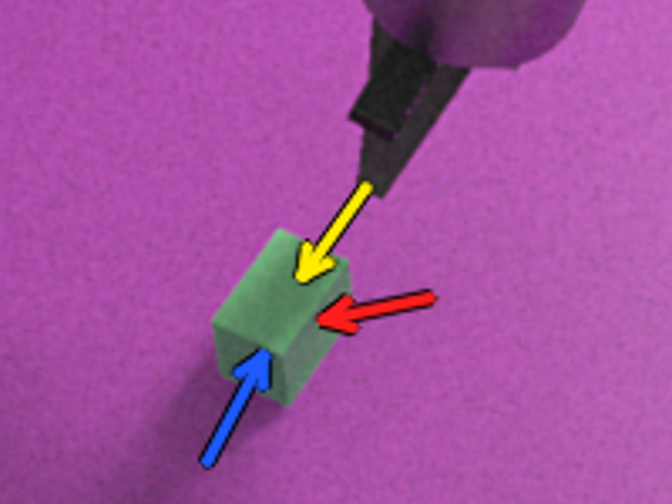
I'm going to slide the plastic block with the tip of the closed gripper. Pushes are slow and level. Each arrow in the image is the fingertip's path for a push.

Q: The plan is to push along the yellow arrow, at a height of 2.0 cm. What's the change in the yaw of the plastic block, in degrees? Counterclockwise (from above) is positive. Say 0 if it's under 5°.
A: 0
